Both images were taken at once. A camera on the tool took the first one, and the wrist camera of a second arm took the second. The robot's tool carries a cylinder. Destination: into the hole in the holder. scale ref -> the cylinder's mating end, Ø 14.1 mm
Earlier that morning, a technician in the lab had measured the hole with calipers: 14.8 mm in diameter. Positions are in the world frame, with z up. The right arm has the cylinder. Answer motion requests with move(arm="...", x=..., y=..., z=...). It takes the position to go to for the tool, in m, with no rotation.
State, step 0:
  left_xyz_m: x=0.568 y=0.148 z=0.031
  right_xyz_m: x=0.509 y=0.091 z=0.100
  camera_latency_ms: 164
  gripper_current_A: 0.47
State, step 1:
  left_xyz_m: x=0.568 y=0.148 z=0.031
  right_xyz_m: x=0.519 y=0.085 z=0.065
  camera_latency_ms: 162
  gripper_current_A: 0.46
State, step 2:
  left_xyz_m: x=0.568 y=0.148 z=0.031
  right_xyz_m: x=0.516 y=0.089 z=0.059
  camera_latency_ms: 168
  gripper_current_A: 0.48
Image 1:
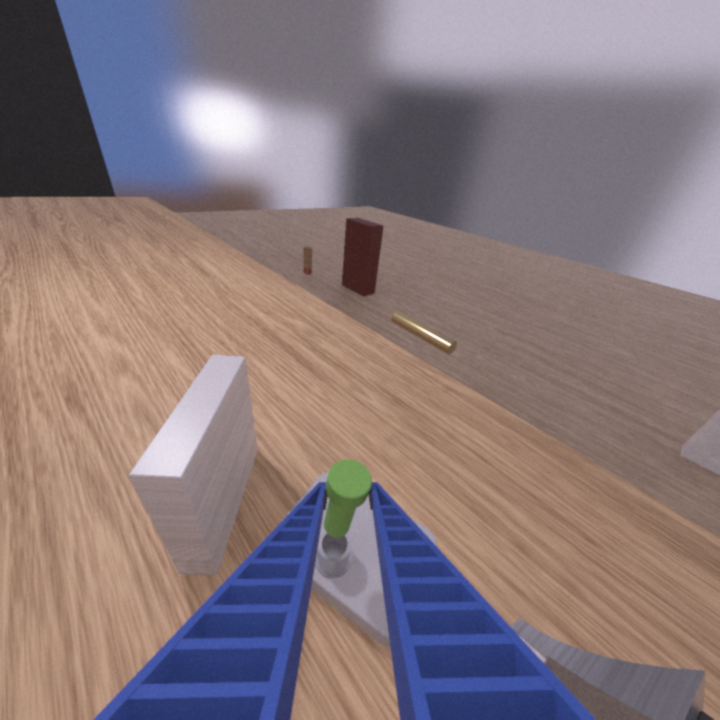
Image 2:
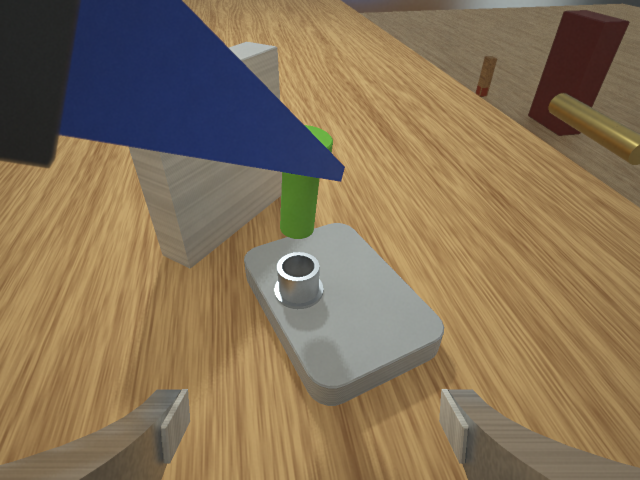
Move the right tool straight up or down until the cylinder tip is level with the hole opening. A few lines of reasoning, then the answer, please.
Now at x=0.516 y=0.089 z=0.059
Move by x=0.000 y=0.000 z=-0.021
x: 0.516 + 0.000 = 0.516
y: 0.089 + 0.000 = 0.089
z: 0.059 - 0.021 = 0.038
Answer: move(arm="right", x=0.516, y=0.089, z=0.038)
